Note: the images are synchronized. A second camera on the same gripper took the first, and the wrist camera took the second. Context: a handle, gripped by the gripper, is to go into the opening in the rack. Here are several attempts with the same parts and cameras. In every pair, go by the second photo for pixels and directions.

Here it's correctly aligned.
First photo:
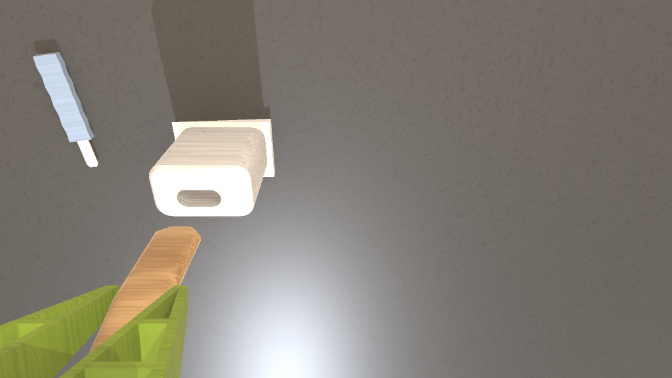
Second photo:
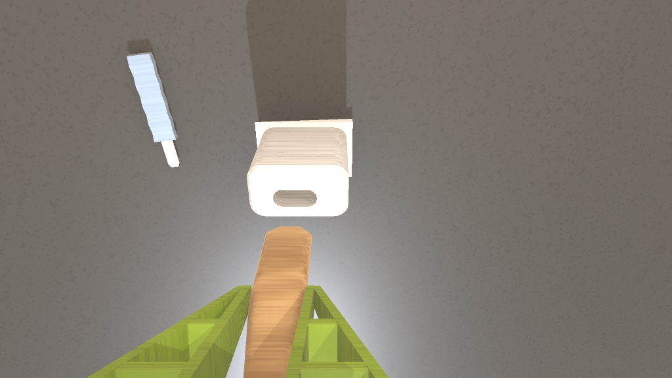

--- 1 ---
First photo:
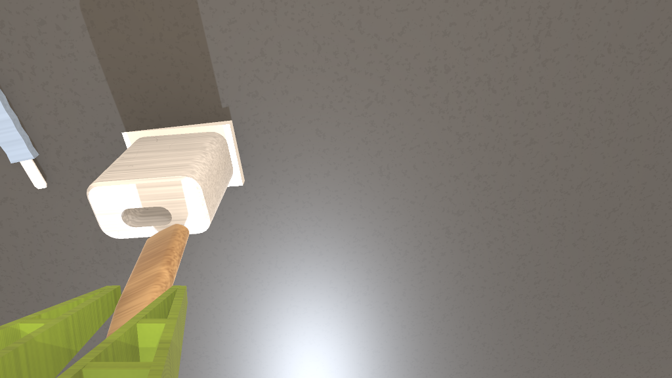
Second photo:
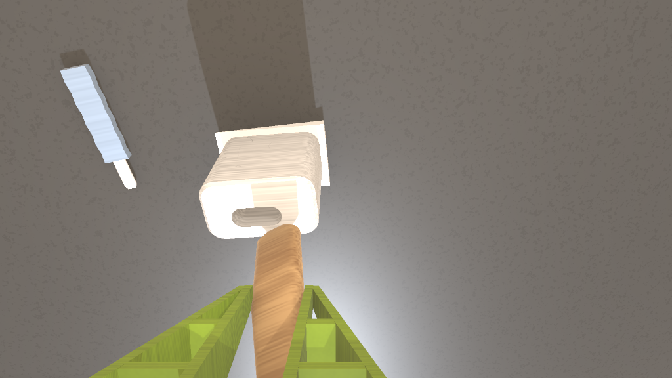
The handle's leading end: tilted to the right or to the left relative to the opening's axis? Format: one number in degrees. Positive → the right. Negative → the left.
-6

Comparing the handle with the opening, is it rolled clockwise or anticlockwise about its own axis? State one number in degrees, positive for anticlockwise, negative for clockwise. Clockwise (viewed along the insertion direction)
21

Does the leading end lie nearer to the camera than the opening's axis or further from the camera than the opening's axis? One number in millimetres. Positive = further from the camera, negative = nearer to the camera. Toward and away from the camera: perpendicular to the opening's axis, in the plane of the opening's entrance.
3.4
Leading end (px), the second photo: (278, 231)
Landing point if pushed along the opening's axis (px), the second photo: (278, 230)

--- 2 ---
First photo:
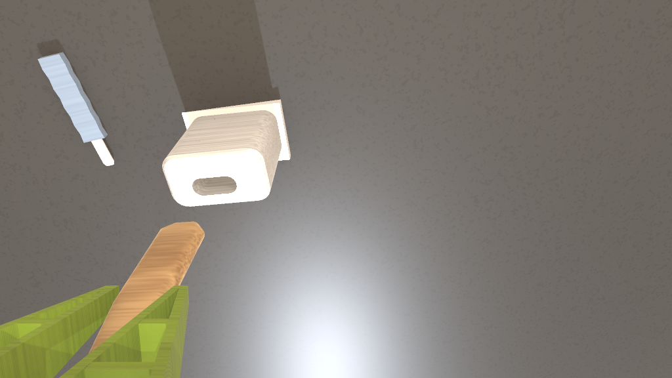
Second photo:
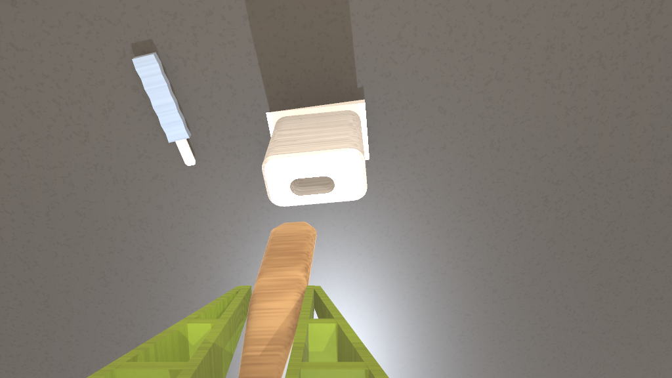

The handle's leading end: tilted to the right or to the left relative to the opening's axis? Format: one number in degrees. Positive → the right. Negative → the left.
3

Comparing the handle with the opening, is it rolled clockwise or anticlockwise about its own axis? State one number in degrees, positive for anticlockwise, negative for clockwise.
1

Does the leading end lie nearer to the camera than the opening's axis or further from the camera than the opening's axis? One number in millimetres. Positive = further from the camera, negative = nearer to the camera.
3.7
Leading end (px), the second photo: (295, 226)
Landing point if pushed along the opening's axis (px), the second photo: (300, 192)
